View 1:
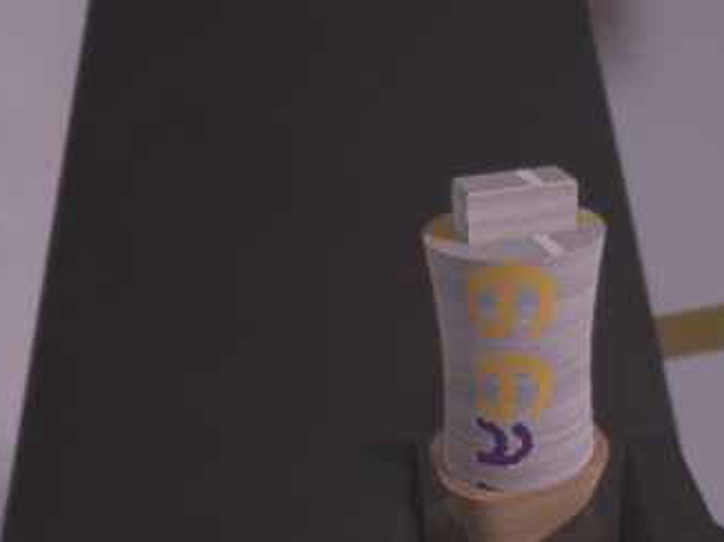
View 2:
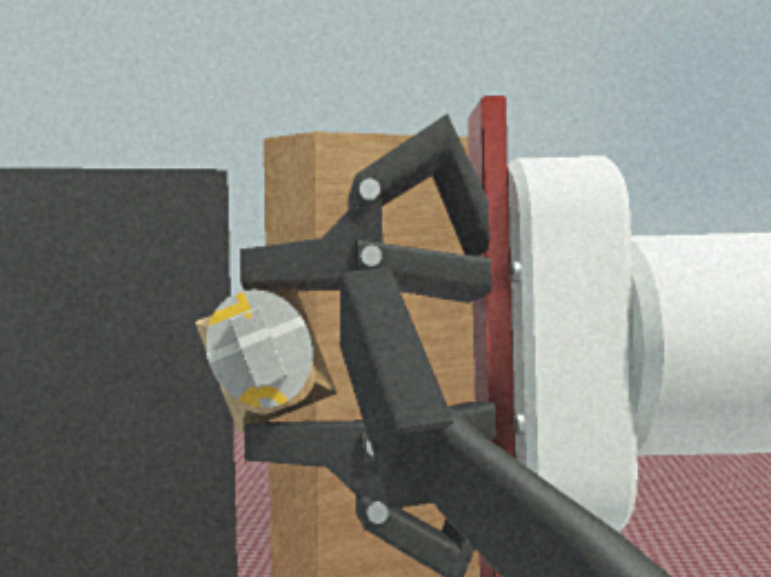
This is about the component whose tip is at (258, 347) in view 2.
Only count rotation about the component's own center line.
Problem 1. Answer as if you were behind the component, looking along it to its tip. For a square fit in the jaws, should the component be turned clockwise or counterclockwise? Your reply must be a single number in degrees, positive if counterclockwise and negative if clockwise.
20
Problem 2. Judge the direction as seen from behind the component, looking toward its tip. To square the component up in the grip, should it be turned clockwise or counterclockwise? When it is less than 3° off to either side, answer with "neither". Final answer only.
counterclockwise
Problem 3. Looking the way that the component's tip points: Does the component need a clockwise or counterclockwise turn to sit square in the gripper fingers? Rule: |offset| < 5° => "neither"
counterclockwise
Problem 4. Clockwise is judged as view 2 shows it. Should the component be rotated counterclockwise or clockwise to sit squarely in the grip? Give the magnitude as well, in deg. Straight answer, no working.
clockwise, 20°
